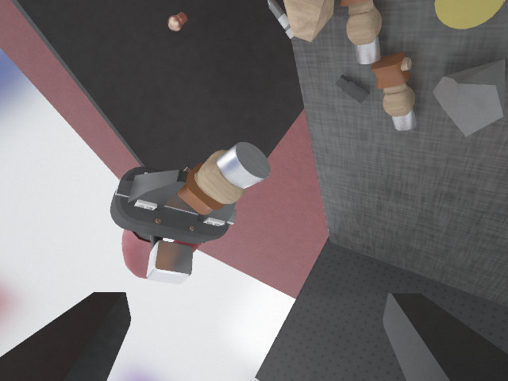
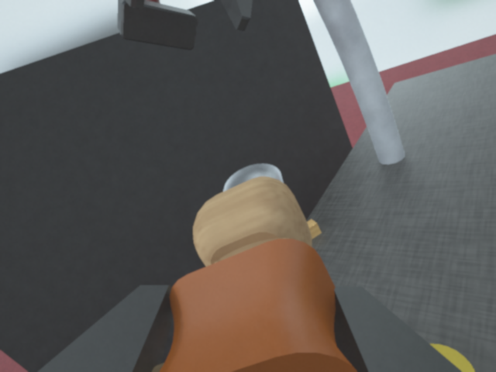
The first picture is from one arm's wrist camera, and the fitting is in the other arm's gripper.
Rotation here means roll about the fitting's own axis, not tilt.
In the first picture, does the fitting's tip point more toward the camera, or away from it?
toward
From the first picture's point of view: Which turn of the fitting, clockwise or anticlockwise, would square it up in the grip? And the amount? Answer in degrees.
26° anticlockwise
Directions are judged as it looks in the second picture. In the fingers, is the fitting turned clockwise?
no
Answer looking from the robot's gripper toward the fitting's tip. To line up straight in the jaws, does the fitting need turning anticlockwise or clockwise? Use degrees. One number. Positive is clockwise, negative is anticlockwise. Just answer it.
26
